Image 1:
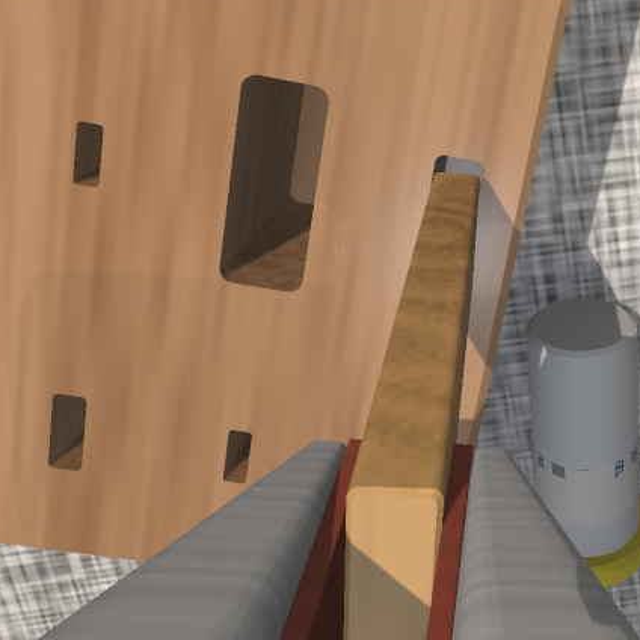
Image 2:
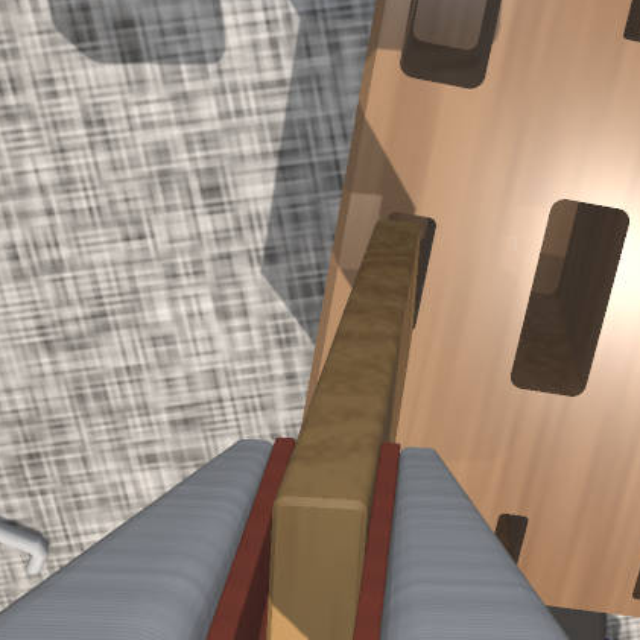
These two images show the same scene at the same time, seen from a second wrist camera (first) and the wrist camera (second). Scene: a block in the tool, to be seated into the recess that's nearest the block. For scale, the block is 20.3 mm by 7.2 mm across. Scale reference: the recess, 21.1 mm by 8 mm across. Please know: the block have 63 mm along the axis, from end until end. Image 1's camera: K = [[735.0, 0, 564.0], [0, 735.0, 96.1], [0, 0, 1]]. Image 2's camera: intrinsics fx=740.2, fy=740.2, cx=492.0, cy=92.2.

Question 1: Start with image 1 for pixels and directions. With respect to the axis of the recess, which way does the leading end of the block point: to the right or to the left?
left
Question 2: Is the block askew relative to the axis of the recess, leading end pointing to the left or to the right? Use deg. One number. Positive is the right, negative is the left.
-2
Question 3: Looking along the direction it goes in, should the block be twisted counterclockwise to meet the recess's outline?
No.
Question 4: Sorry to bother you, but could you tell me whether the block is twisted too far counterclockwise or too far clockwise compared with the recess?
Counterclockwise
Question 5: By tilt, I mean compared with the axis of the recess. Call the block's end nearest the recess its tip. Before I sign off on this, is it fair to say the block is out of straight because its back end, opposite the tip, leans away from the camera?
Yes
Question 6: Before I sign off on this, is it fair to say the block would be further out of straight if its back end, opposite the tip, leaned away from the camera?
Yes
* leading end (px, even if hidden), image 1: [453, 231]
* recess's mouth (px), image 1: [449, 218]
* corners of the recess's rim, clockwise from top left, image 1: [436, 153], [485, 162], [462, 280], [415, 272]
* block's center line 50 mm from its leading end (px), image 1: [412, 469]
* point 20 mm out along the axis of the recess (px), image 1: [434, 273]
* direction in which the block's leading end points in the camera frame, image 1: [-0.07, -0.28, 0.96]
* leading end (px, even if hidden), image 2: [394, 279]
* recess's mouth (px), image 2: [402, 272]
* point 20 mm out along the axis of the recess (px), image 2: [392, 338]
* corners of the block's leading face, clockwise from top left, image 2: [378, 221], [418, 224], [409, 336], [370, 334]
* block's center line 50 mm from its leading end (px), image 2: [341, 498]
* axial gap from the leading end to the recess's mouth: 0.004 m
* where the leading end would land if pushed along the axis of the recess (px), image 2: [396, 269]
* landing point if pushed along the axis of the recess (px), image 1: [456, 222]
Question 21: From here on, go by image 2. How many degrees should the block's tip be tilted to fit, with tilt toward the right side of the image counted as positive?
-2°
